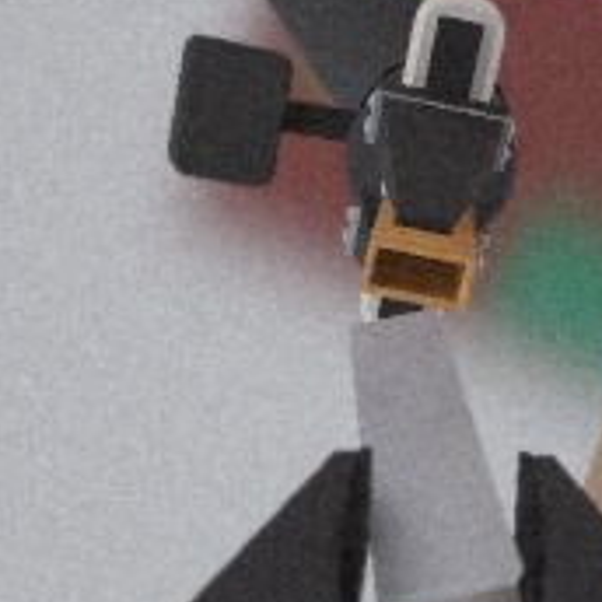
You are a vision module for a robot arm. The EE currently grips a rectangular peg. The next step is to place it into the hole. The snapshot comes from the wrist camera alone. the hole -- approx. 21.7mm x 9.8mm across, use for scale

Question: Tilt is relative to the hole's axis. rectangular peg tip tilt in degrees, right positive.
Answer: -8.0
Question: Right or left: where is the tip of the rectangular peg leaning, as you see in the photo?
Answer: left
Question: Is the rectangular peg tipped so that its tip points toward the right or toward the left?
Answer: Its tip points toward the left.
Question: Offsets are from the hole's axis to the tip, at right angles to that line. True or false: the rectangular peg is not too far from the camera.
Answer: False
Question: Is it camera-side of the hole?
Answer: No.
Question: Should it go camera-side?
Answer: Yes.
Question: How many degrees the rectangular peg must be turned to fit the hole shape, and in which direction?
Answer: 22.7° clockwise
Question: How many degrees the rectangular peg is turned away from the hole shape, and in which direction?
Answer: 22.7° counterclockwise
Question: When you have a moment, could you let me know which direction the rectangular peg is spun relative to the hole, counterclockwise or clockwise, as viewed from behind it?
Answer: Counterclockwise
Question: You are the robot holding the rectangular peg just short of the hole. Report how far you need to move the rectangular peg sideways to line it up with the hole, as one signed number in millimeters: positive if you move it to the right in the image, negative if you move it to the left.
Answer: +3.1 mm
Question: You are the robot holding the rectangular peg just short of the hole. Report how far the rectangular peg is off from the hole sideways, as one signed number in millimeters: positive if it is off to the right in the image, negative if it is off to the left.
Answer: -3.1 mm
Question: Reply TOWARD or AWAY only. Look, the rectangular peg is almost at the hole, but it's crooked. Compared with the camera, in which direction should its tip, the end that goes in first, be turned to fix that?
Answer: AWAY
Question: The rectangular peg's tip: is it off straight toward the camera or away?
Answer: Toward, by 1.5°.
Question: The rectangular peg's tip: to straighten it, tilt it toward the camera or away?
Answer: Away, by 1.5°.
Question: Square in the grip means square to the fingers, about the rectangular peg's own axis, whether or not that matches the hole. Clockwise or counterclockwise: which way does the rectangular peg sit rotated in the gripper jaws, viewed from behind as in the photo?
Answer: Counterclockwise
